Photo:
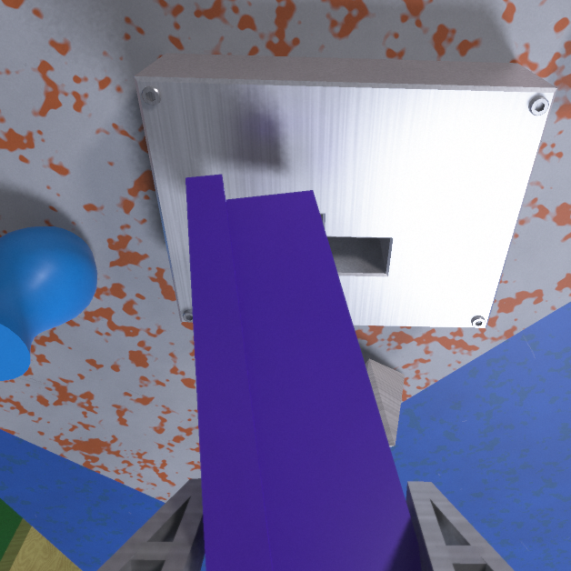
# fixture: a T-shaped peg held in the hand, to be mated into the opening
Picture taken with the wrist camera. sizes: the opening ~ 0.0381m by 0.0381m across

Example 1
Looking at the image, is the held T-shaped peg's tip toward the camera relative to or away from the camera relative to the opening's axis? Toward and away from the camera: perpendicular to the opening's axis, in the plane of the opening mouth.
toward
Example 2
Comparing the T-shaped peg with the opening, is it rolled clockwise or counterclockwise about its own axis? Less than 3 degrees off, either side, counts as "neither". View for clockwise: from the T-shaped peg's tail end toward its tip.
neither
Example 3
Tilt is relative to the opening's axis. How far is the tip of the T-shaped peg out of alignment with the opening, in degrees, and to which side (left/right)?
14 degrees, left
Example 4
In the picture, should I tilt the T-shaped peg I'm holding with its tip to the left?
No
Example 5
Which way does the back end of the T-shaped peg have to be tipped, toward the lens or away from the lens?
Toward the lens
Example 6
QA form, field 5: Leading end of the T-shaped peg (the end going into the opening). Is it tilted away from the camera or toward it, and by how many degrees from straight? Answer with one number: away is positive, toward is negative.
-17°
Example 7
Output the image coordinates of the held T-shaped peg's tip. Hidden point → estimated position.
(255, 215)
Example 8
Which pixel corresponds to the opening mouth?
(341, 256)
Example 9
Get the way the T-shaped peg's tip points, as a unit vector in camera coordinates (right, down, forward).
[-0.22, -0.76, 0.62]
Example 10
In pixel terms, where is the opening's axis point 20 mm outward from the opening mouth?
(343, 287)
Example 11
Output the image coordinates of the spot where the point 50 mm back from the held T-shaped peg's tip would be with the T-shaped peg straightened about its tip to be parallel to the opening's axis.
(228, 321)
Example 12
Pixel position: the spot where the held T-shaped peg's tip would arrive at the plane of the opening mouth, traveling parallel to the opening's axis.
(263, 181)
